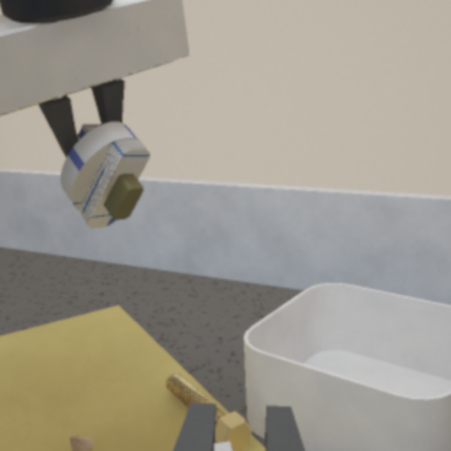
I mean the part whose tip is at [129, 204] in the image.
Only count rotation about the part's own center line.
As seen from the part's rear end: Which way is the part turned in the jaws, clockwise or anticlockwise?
Anticlockwise
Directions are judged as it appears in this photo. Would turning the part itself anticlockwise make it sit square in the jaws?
Yes
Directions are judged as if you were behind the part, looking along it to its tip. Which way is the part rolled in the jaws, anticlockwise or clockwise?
Anticlockwise
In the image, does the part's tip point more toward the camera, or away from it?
Toward
